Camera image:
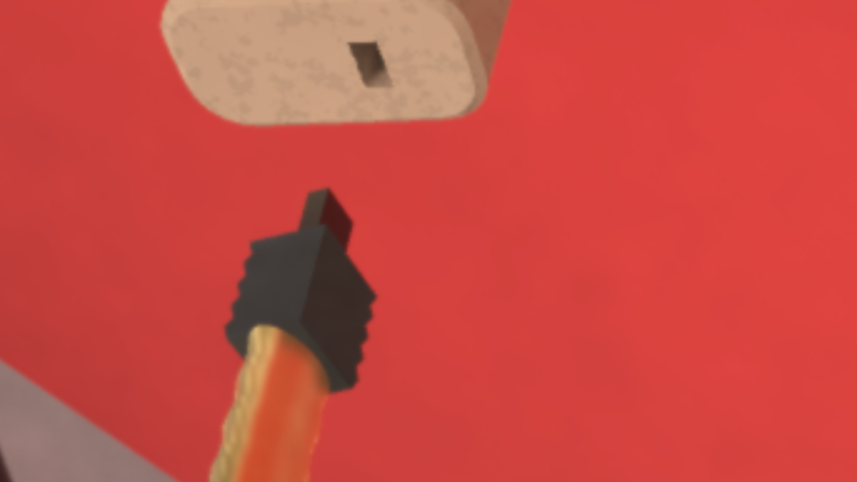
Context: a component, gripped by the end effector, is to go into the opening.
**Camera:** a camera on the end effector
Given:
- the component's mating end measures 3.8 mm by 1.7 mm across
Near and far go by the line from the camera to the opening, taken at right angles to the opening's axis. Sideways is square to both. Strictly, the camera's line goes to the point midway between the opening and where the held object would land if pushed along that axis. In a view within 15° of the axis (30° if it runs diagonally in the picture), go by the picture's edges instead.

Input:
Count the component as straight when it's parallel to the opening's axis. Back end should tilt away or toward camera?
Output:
away
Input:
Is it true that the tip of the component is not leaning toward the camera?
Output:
Yes
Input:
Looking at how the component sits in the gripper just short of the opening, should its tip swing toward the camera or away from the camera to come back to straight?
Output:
Its tip should swing 2° toward the camera.
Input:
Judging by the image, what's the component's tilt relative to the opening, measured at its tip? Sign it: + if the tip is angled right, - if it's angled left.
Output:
-2°
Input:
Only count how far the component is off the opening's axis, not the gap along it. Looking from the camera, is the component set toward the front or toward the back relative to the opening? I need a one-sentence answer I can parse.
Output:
It is set toward the back.
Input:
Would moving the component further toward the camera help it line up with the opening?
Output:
Yes
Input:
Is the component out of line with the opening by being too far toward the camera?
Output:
No
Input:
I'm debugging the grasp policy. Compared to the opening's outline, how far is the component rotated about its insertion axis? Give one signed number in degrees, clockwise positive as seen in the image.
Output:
-11°
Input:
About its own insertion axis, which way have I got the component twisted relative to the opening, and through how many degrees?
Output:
Counterclockwise, through 11 degrees.
